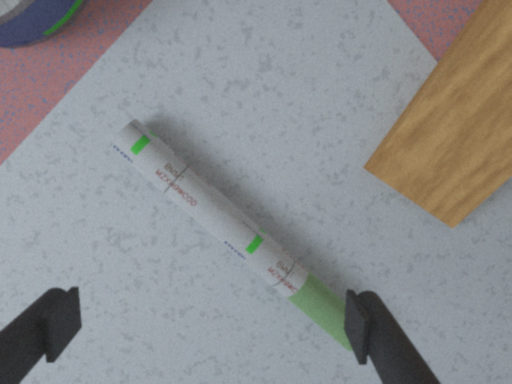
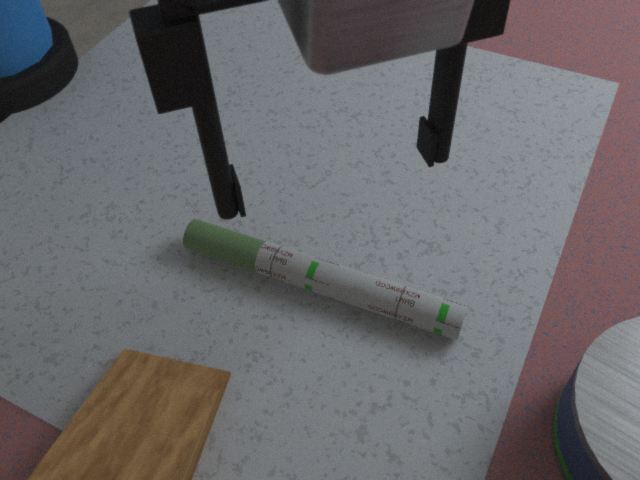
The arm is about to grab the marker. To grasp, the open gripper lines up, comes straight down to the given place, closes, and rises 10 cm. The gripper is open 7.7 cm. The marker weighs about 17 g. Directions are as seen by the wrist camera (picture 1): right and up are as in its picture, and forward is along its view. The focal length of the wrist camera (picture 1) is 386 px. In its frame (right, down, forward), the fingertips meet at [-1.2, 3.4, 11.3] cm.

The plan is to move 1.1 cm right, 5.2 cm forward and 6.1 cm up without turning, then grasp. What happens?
A finger hits the marker on the way in.
